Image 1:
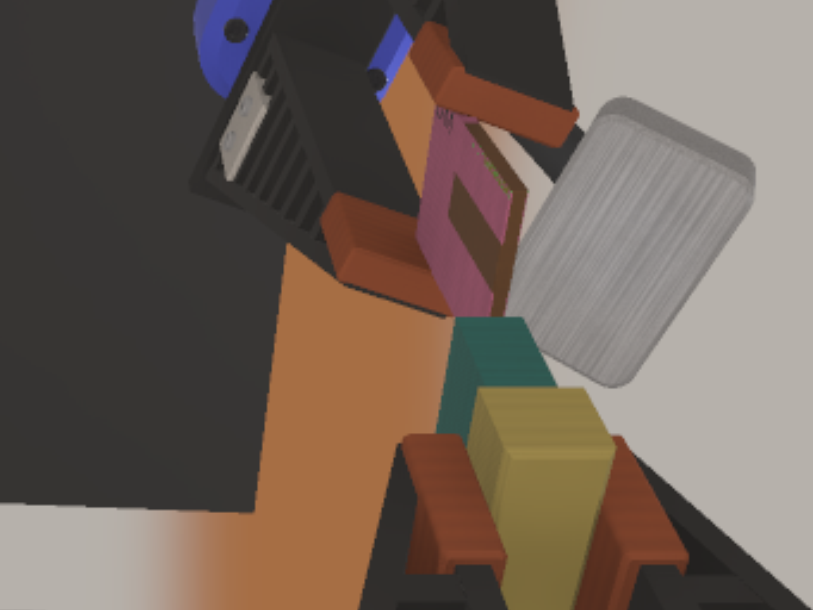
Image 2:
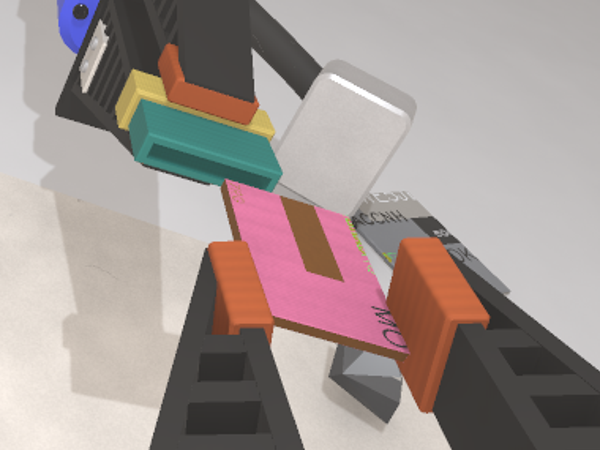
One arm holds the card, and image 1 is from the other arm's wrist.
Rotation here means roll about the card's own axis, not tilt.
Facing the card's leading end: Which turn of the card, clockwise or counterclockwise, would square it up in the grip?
clockwise
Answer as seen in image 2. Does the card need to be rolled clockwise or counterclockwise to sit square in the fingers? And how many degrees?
counterclockwise, 20°
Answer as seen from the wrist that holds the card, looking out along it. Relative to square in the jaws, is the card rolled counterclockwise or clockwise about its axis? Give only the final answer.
clockwise
